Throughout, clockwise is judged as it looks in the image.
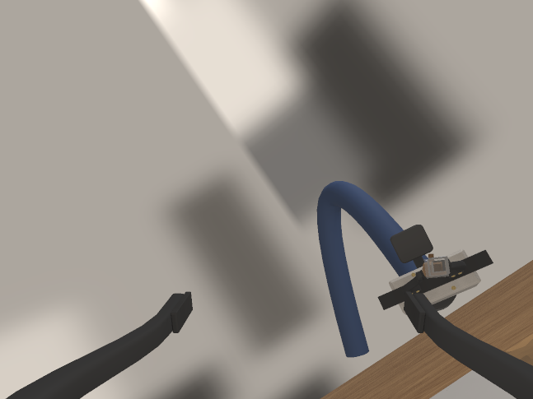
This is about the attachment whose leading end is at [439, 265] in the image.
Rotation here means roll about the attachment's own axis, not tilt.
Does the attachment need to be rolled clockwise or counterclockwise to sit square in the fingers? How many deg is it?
counterclockwise, 19°
